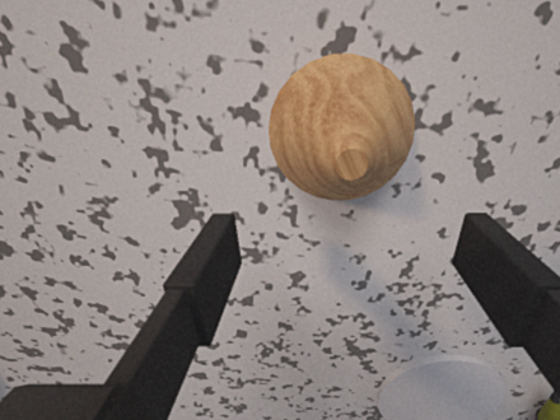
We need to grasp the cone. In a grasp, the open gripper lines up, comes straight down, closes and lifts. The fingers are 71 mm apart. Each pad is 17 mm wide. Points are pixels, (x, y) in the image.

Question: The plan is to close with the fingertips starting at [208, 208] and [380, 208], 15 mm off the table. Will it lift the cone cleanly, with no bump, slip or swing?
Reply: No.
